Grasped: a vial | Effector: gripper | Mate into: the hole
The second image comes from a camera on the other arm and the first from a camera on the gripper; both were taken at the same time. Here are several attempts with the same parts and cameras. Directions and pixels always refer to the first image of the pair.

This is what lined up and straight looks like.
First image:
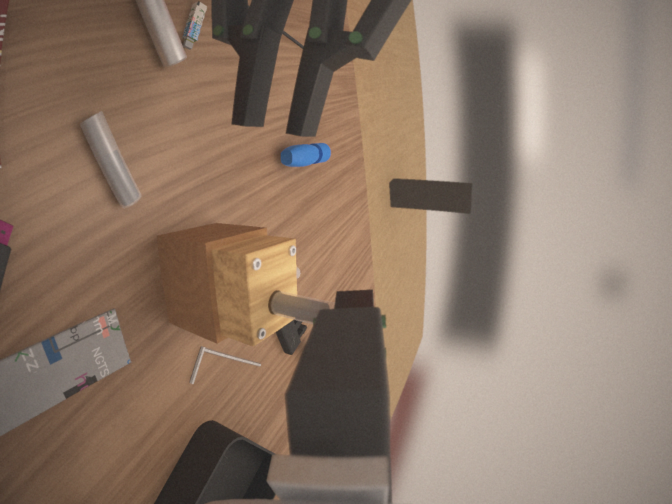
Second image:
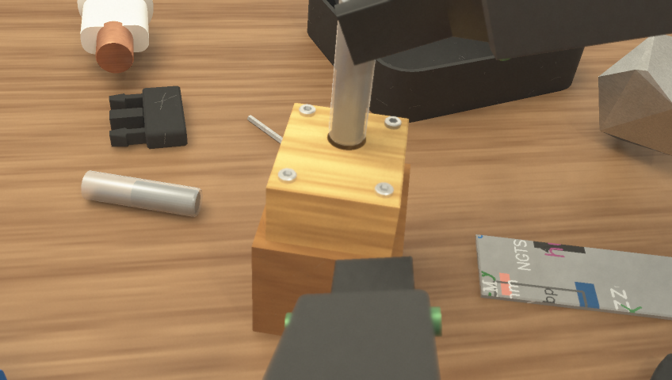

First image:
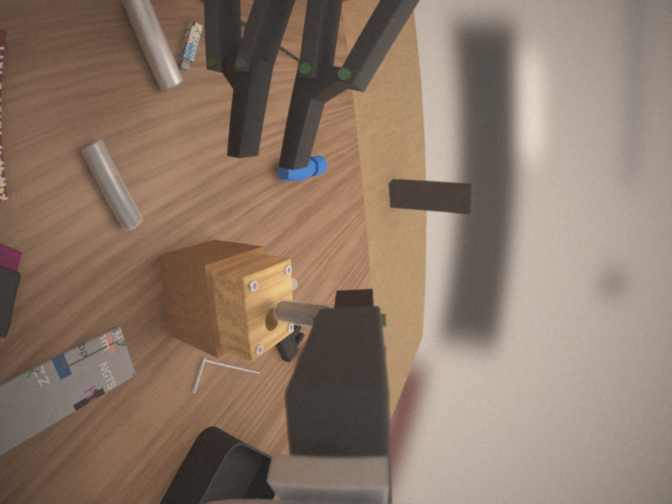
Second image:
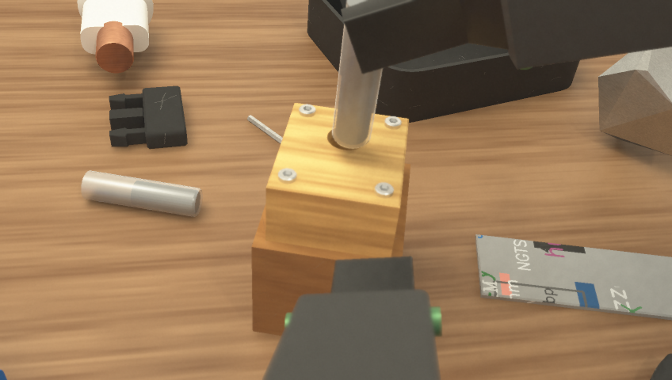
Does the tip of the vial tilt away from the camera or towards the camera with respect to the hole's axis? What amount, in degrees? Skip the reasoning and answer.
5 degrees away
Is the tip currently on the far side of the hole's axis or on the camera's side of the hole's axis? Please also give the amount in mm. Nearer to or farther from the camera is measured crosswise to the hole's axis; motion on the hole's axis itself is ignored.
5.6 mm to the camera's side
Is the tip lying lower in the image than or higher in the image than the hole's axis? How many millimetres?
5.9 mm higher
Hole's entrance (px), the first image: (272, 319)
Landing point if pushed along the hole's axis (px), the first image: (269, 307)

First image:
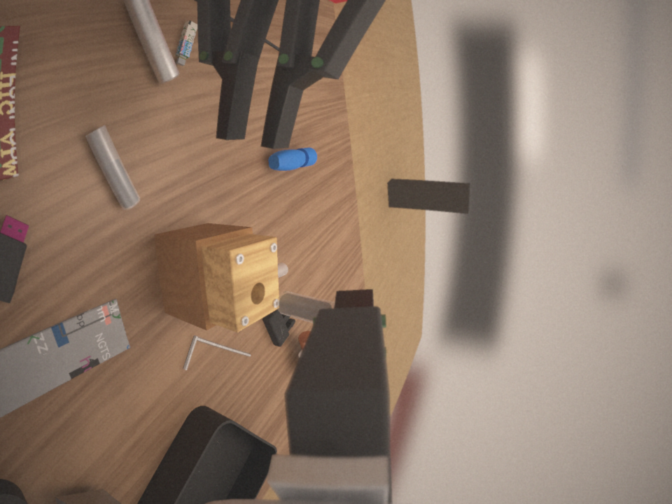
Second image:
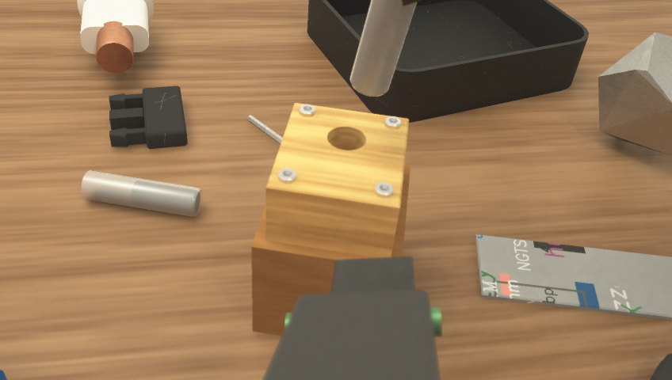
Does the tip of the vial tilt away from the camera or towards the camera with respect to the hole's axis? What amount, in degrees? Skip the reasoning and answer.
8 degrees away
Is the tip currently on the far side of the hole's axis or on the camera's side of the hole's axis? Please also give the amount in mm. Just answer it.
5.1 mm to the camera's side
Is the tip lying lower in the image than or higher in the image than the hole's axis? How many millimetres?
1.5 mm lower
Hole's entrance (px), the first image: (258, 293)
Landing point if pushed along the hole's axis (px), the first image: (252, 294)

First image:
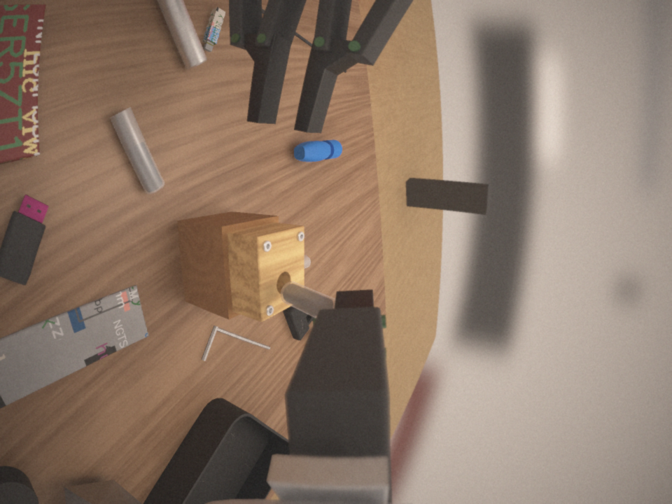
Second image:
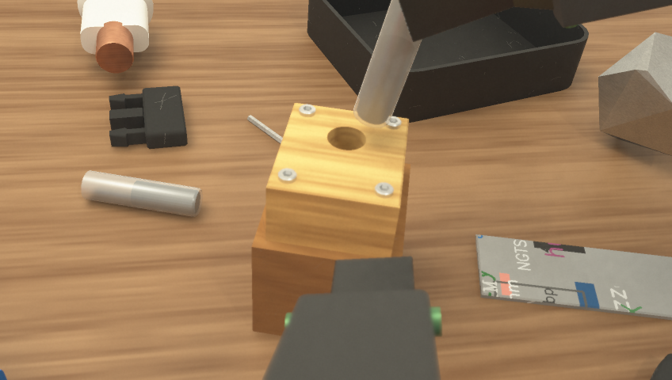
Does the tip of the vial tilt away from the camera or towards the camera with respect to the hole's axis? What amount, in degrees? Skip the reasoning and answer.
9 degrees away
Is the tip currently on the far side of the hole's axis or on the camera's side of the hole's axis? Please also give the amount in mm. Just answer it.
5.8 mm to the camera's side
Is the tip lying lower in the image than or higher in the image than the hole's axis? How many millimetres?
4.2 mm lower
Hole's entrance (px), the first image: (283, 282)
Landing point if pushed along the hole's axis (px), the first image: (276, 288)

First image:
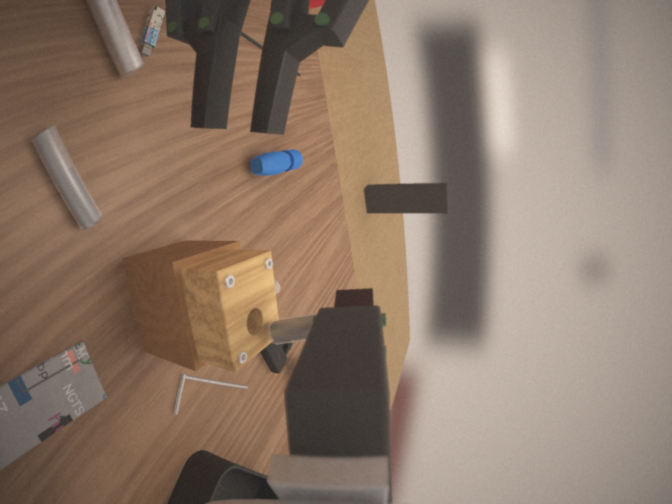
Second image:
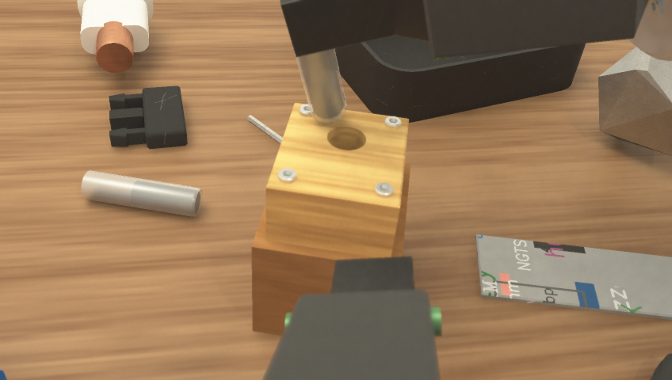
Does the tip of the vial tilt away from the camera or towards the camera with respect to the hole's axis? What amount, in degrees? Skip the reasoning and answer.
6 degrees towards
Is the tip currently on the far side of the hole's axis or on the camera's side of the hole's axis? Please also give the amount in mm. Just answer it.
10.6 mm to the far side
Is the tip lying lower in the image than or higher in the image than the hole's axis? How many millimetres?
3.6 mm lower
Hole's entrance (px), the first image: (255, 321)
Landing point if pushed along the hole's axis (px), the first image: (265, 330)
